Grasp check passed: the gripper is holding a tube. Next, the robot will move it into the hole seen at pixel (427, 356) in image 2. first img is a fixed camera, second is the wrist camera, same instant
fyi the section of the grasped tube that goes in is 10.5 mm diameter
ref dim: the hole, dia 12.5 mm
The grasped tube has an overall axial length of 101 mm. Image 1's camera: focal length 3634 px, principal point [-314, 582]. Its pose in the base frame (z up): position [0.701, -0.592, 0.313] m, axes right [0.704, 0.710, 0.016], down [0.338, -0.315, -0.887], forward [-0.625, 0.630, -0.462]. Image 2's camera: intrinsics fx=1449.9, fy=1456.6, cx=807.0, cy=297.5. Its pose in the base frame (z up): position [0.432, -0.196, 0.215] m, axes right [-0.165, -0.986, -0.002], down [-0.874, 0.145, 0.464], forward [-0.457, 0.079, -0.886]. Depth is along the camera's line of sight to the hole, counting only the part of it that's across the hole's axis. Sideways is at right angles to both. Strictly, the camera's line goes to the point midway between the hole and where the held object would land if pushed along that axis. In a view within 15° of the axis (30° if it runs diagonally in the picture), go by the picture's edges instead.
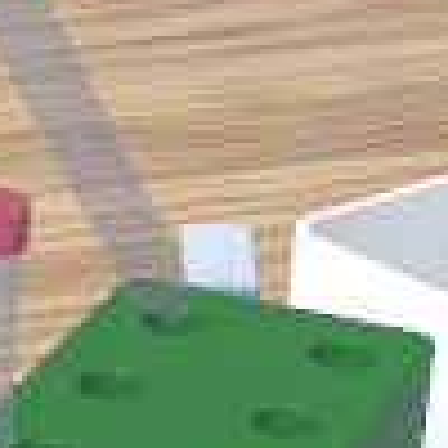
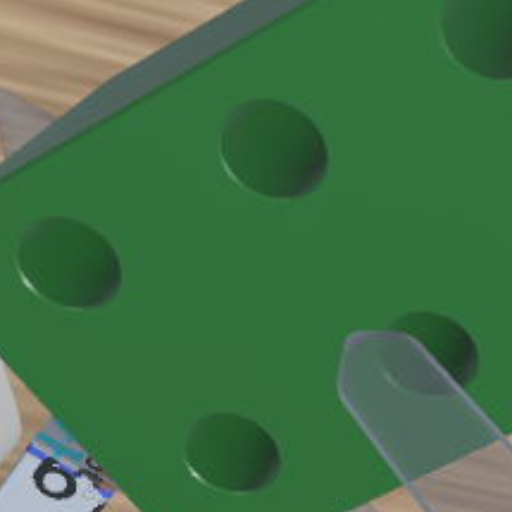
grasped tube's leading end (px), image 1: [175, 317]
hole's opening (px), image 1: [112, 385]
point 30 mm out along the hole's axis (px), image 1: [124, 223]
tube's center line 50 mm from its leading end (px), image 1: [71, 118]
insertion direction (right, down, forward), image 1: [-0.02, 0.89, 0.46]
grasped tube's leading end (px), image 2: [356, 342]
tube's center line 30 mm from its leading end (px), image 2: [453, 459]
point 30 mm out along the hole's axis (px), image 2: [363, 492]
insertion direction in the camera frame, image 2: [0.00, -0.46, 0.89]
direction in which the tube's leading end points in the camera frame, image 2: [-0.55, -0.36, 0.75]
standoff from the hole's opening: 16.1 mm
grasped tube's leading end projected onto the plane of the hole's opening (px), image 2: [392, 278]
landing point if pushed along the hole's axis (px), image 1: [168, 403]

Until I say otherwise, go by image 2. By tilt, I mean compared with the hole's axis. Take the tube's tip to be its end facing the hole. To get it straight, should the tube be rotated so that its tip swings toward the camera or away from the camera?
Toward the camera

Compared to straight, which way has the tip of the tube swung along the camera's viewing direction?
Away from the camera

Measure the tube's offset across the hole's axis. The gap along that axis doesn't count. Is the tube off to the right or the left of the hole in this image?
The left

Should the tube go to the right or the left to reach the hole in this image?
The right

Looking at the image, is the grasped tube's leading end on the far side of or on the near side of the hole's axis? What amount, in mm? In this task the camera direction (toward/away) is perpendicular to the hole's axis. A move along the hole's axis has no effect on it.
near side, 8.1 mm

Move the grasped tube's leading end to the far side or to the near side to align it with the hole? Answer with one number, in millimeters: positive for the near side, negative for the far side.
-8.1

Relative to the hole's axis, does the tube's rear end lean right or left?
right

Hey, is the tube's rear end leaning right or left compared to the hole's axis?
right
